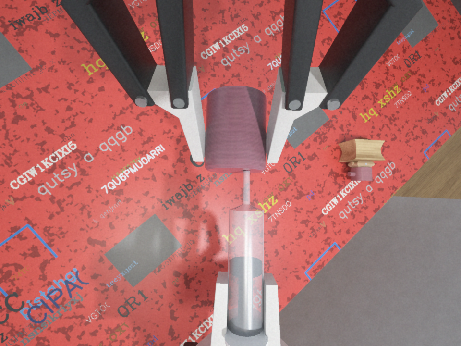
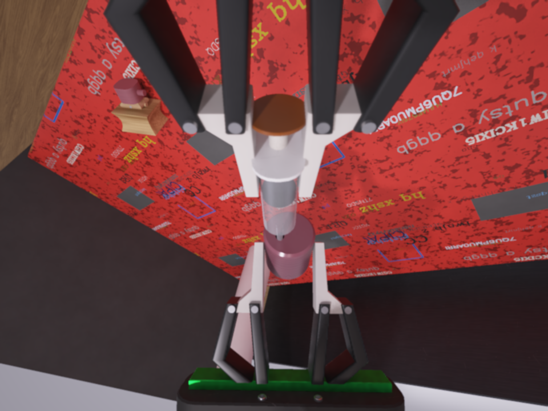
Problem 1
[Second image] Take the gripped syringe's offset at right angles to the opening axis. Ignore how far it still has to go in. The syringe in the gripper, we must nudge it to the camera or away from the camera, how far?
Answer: Away from the camera, 1.9 mm.
